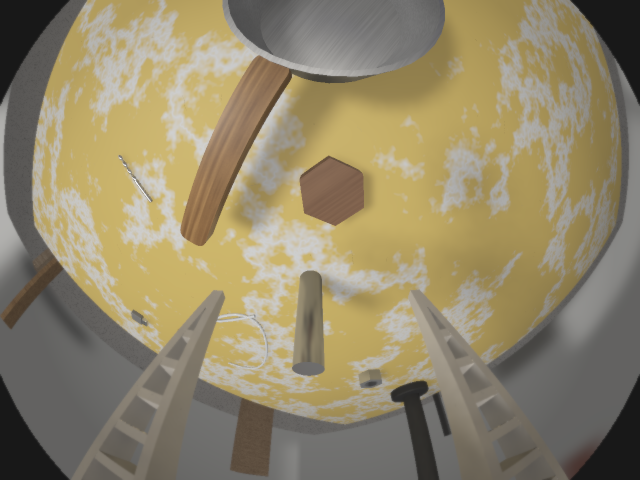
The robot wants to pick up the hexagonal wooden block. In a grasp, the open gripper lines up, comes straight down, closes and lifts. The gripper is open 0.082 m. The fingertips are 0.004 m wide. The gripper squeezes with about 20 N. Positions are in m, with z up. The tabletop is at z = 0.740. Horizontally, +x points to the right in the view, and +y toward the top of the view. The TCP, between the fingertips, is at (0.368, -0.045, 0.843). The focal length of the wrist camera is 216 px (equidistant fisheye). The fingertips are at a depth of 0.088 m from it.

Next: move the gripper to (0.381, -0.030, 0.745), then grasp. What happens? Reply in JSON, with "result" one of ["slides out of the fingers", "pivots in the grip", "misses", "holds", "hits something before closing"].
{"result": "holds"}

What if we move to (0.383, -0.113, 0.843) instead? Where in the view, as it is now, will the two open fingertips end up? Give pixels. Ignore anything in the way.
(276, 369) and (399, 364)

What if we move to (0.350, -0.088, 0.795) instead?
(237, 291) and (348, 293)

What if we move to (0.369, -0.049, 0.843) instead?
(227, 300) and (406, 300)

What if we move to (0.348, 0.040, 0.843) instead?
(141, 99) and (384, 69)

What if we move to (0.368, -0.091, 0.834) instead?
(250, 339) and (384, 338)

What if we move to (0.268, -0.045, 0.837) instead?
(104, 272) and (196, 284)

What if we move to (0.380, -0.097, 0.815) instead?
(274, 322) and (392, 319)

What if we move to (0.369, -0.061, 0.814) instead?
(247, 281) and (386, 281)
